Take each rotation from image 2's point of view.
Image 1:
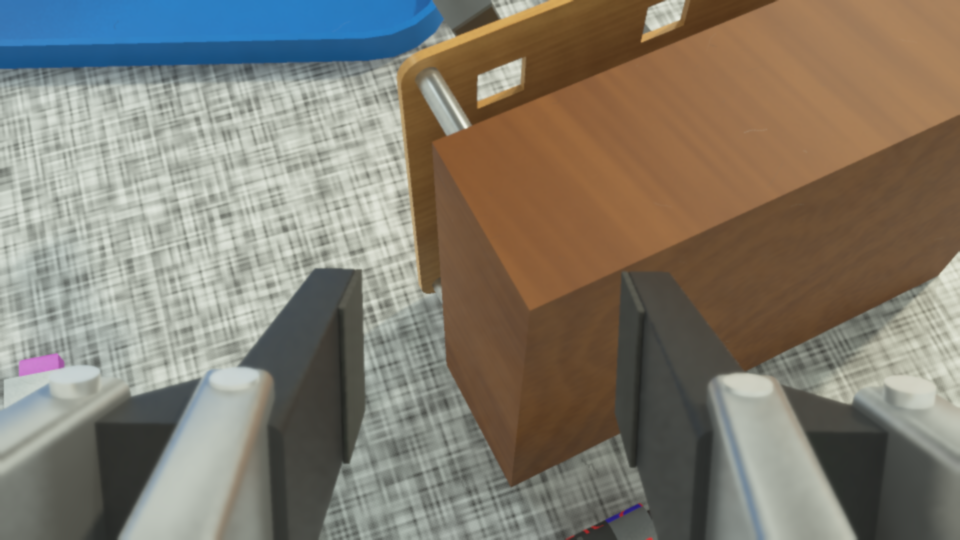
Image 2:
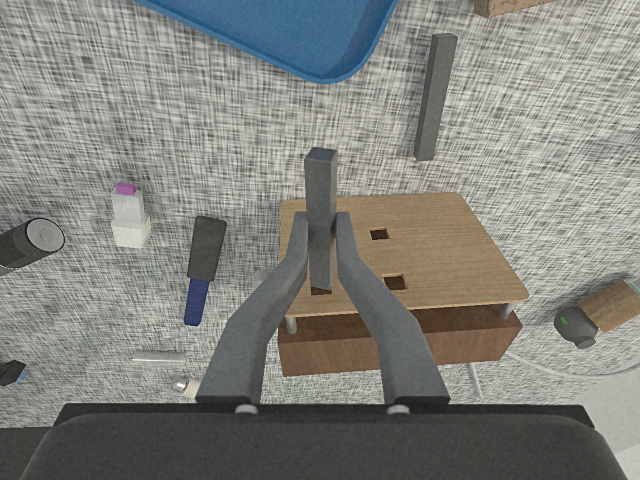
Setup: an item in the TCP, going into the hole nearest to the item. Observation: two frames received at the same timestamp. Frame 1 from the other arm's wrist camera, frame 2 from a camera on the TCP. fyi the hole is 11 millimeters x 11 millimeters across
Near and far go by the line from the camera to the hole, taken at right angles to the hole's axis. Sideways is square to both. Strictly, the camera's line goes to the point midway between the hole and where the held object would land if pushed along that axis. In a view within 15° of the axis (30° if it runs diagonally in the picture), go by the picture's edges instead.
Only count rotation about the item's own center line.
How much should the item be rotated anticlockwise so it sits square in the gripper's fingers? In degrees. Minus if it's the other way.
+16

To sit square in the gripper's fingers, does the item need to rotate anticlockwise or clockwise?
anticlockwise
